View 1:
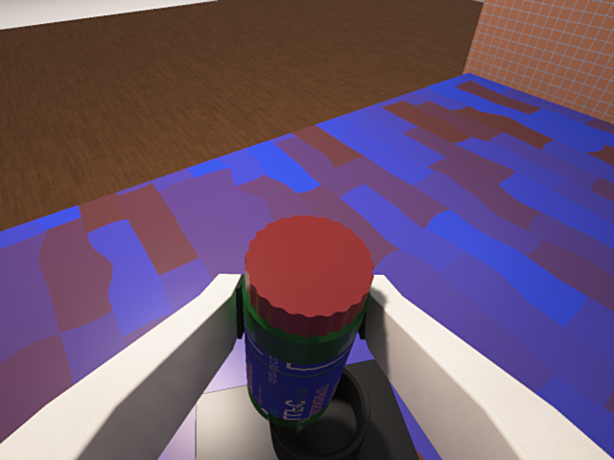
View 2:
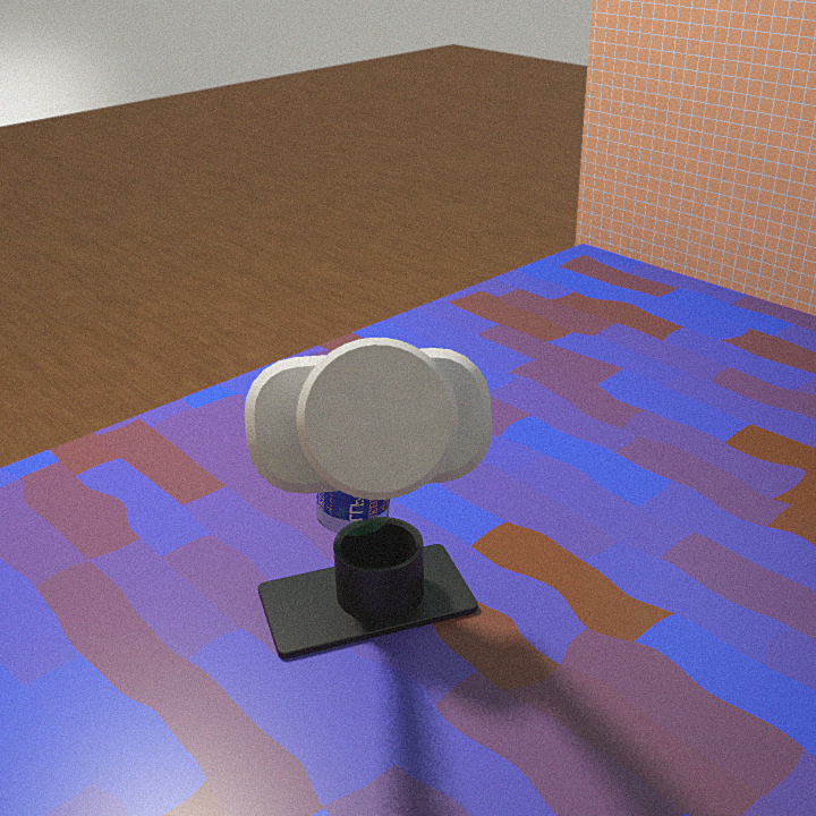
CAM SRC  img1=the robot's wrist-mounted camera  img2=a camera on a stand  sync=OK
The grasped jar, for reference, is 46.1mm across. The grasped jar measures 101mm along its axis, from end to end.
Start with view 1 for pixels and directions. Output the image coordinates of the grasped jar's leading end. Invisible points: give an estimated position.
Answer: (291, 380)
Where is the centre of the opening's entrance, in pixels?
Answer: (318, 403)
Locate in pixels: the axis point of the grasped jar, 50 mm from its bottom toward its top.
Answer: (298, 334)
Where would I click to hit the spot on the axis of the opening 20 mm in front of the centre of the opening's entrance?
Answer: (320, 388)
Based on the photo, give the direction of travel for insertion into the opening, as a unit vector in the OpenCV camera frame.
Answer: [-0.01, 0.74, 0.67]
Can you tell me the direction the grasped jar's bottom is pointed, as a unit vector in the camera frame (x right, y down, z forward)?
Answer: [-0.09, 0.71, 0.69]
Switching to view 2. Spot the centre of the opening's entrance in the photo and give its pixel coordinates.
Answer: (378, 542)
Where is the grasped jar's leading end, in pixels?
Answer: (352, 515)
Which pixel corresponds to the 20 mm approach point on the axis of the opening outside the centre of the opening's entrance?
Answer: (377, 517)
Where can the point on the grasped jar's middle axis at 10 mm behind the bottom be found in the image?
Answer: (352, 502)
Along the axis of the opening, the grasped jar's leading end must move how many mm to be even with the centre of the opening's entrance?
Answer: 21 mm
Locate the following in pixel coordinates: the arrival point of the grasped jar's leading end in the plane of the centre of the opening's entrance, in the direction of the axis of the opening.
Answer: (353, 541)
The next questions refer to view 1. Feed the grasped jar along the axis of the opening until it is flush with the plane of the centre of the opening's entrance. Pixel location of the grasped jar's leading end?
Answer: (291, 396)
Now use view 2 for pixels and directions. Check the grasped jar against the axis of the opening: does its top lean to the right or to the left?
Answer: Right
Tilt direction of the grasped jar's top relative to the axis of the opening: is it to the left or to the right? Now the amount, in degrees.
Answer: Right, 5°
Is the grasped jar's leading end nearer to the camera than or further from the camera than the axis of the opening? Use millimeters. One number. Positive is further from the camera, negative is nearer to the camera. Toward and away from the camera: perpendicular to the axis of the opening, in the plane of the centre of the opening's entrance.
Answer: 3
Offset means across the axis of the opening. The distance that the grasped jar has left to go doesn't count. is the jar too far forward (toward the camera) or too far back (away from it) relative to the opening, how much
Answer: too far back, 3 mm
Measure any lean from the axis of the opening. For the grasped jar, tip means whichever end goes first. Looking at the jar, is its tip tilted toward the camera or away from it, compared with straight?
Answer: away
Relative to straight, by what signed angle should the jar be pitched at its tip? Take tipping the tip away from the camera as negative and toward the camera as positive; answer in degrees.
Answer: +2°
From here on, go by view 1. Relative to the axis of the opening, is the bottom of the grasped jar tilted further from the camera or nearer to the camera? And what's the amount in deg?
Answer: Further, 2°
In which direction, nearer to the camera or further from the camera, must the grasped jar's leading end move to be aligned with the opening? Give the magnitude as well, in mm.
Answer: Nearer, 3 mm
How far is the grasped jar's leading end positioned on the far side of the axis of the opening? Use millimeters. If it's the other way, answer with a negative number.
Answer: 3
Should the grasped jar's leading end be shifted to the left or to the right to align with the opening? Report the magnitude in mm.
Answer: Right, 15 mm
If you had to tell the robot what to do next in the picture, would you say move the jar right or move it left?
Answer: I'd say move it right.
